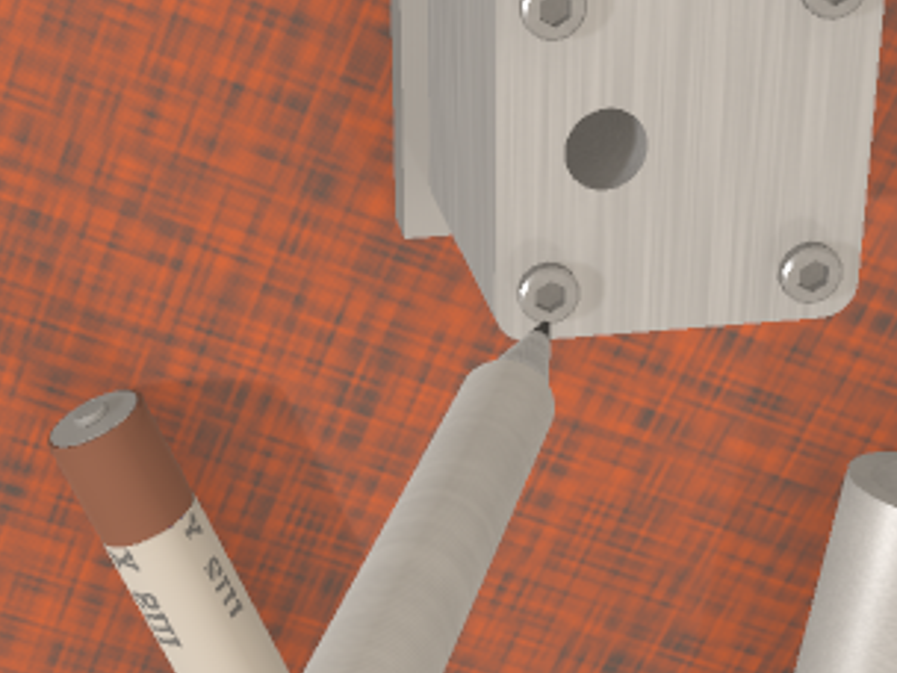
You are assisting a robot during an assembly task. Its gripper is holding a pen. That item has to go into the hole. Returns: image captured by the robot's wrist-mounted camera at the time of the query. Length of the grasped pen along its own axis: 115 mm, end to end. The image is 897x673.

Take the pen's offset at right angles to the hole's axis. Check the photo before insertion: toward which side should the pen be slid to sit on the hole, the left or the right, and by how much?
The right, 13.2 mm

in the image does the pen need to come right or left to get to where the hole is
right

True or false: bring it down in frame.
False

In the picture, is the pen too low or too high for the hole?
It's too low in the picture.

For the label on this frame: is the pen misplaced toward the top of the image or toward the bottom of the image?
Bottom

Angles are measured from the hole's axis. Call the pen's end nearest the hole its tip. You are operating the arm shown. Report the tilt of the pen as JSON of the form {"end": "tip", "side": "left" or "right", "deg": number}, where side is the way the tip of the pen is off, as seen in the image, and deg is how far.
{"end": "tip", "side": "right", "deg": 22}
